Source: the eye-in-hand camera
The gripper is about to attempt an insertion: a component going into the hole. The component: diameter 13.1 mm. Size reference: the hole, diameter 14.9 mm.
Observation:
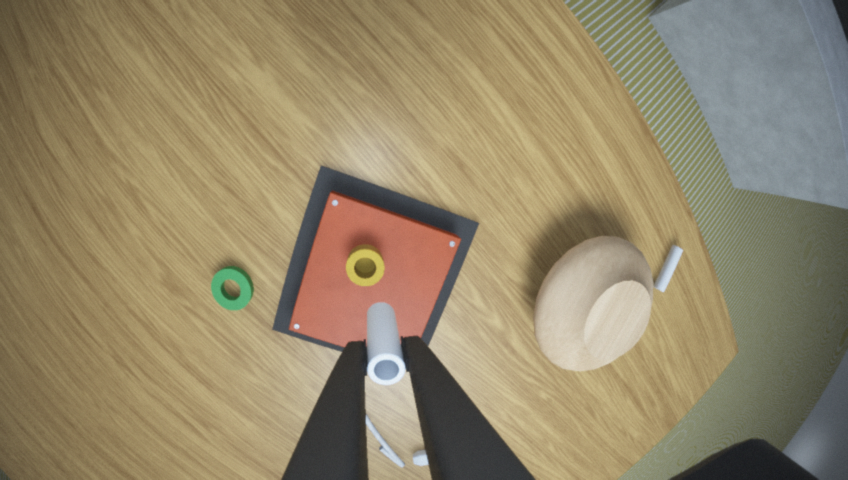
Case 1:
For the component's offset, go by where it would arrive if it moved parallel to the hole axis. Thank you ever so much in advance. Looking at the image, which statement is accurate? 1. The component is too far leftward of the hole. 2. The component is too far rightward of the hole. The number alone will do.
2

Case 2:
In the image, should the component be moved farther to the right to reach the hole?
No
